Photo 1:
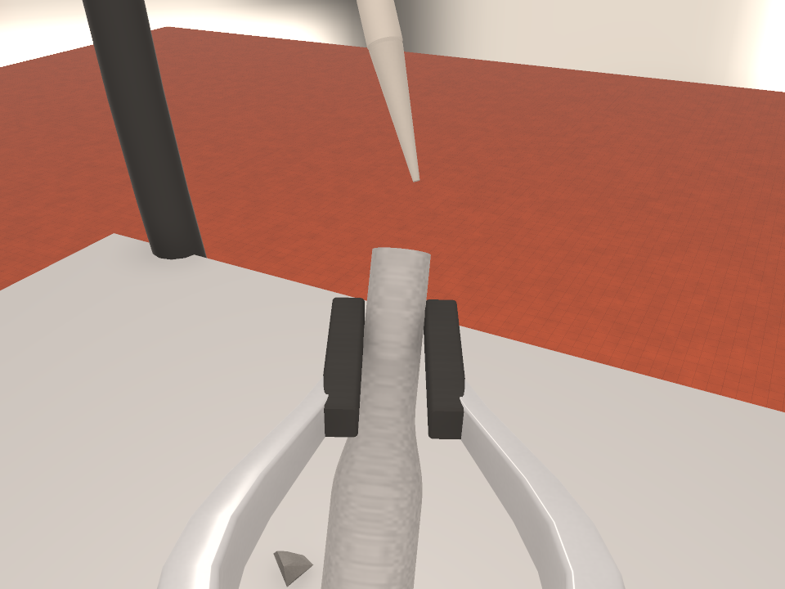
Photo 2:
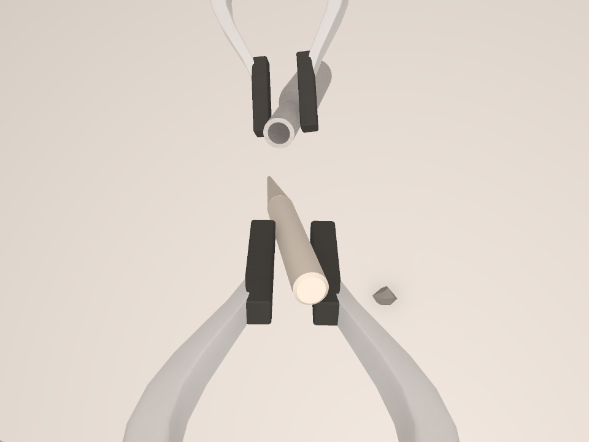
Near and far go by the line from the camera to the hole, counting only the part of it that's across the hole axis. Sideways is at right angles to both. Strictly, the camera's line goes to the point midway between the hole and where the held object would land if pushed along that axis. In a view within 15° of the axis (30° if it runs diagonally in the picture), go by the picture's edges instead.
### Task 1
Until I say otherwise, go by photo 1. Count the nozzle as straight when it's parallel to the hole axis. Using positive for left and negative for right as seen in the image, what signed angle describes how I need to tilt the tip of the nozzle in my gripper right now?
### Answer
19°
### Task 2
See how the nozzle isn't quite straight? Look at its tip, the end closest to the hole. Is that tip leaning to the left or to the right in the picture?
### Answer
Right
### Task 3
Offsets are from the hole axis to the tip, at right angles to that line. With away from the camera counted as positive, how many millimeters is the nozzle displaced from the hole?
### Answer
13.5 mm
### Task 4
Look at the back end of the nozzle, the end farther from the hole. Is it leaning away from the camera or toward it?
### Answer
Toward it
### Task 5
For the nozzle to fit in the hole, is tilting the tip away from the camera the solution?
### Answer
No
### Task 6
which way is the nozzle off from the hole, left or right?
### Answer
right
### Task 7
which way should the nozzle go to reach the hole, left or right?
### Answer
left
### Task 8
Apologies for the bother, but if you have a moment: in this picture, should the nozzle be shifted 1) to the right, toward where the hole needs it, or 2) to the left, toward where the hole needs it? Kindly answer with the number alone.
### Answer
2
